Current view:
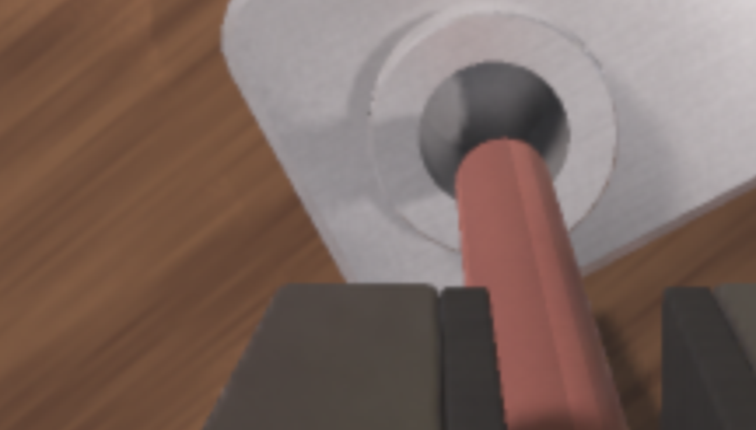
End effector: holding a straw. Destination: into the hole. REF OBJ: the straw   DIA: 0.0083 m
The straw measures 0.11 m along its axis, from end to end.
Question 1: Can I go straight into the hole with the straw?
Yes. It's lined up and straight, so guide it straight in.
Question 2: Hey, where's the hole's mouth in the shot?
x=494, y=136
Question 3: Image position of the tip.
x=503, y=186
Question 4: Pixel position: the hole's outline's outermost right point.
x=569, y=136
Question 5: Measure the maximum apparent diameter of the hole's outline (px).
152 px
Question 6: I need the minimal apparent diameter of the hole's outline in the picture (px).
148 px
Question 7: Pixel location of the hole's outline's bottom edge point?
x=493, y=210
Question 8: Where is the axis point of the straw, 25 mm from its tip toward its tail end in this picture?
x=517, y=257
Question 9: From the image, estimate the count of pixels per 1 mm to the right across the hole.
10.3
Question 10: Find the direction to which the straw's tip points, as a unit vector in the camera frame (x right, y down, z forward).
[-0.01, -0.12, 0.99]
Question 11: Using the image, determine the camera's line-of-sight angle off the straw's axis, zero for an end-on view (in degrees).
12 degrees
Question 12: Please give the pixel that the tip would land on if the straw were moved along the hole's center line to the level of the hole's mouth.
x=494, y=136
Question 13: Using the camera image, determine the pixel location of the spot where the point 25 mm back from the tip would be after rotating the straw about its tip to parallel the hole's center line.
x=517, y=257
